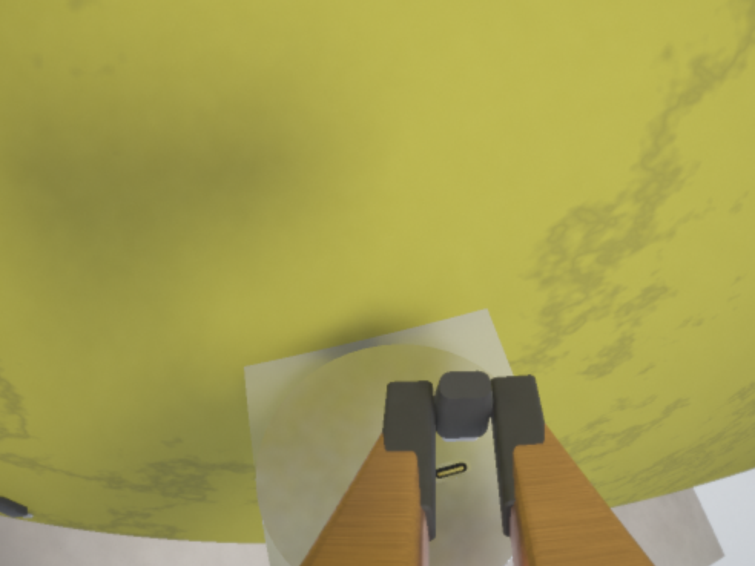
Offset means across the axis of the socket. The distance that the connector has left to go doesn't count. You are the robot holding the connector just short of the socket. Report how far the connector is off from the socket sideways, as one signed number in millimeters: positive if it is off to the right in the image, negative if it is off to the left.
+3.1 mm

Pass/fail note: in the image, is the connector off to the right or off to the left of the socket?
Off to the right

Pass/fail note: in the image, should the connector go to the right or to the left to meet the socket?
To the left

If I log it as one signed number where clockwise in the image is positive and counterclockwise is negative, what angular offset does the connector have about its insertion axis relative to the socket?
14°

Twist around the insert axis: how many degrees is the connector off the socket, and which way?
14°, clockwise

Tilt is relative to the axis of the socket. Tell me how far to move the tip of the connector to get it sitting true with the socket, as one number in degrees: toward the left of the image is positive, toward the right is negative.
-4°

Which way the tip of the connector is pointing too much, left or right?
It points too much to the left.

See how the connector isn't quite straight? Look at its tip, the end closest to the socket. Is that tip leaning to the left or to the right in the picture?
Left

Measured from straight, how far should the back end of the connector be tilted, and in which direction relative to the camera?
2°, toward the camera

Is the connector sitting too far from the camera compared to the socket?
Yes

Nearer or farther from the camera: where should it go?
nearer

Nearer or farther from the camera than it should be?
farther
